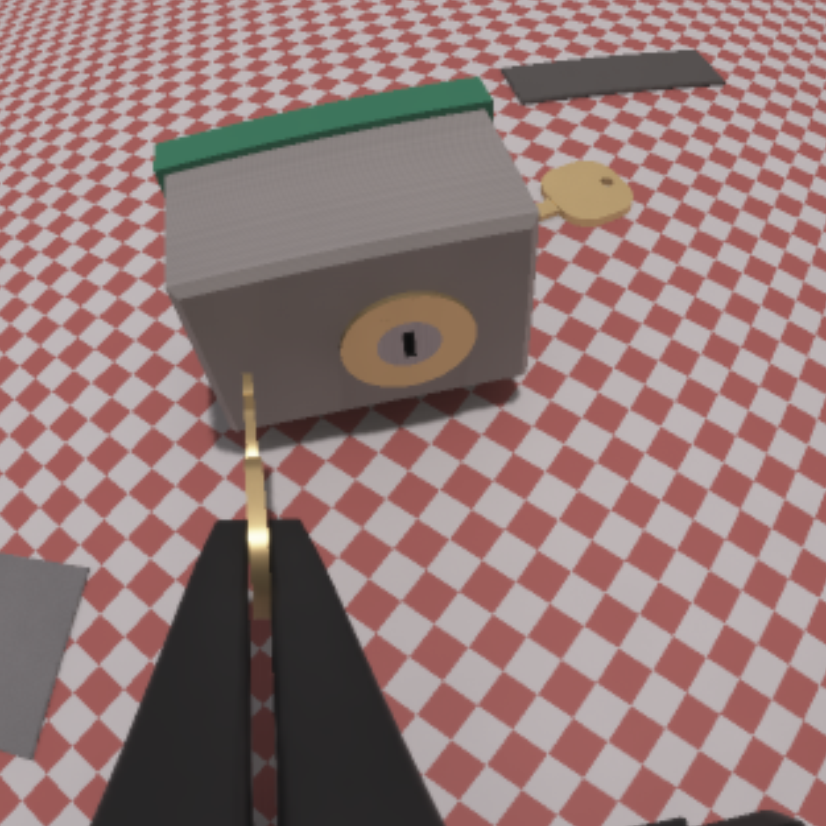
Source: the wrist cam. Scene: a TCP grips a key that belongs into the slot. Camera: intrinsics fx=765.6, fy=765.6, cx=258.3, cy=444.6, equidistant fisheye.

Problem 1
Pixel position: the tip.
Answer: (247, 377)

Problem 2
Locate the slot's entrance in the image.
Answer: (409, 344)

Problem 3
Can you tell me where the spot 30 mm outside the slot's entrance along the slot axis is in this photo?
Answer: (441, 472)

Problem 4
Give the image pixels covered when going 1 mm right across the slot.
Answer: 4.9

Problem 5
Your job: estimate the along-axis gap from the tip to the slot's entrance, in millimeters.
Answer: 5 mm

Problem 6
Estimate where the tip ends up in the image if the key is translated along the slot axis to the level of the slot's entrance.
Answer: (245, 358)

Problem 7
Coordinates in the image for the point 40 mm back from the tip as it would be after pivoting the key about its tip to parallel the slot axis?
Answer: (265, 567)

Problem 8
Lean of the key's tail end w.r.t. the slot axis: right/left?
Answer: left

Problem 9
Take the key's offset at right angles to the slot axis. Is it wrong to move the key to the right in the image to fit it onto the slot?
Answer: No

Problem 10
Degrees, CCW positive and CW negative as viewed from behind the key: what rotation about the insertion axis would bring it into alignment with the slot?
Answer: 12°

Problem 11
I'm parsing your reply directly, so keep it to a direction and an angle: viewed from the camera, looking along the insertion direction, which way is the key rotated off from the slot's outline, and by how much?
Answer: clockwise 12°

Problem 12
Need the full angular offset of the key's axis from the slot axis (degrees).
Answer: 2°
